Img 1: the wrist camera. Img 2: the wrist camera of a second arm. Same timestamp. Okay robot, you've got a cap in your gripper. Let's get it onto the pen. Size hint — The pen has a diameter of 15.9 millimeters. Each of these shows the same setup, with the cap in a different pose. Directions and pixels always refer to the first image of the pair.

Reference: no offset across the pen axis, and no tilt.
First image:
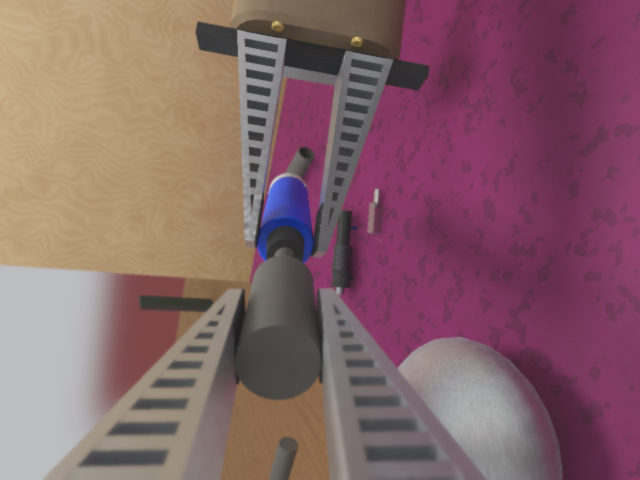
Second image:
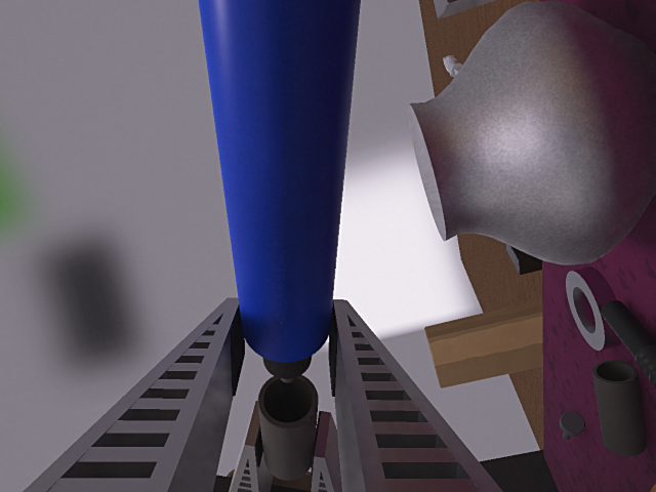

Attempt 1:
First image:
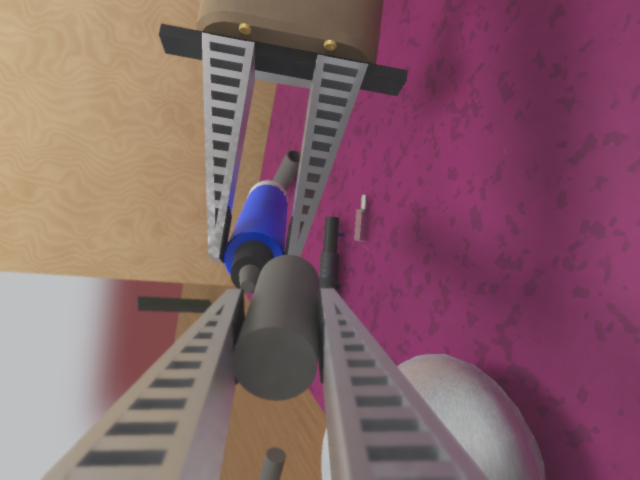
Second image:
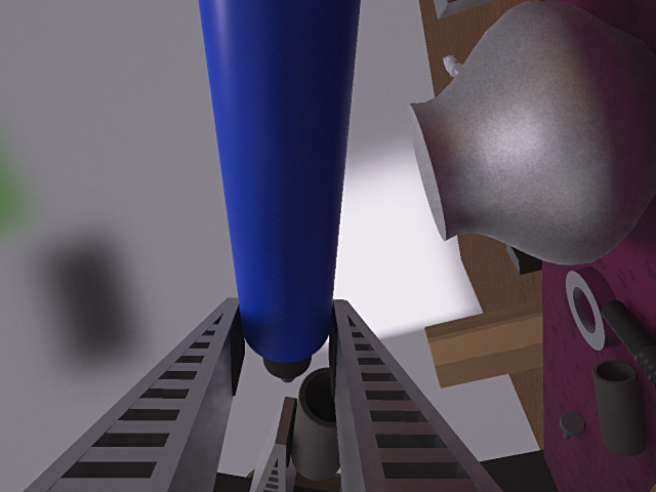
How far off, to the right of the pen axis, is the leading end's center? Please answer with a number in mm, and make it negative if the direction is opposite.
+13.8
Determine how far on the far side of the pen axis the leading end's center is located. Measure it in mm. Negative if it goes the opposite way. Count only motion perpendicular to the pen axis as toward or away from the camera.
-4.8
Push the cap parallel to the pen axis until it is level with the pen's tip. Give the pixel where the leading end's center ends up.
x=289, y=279
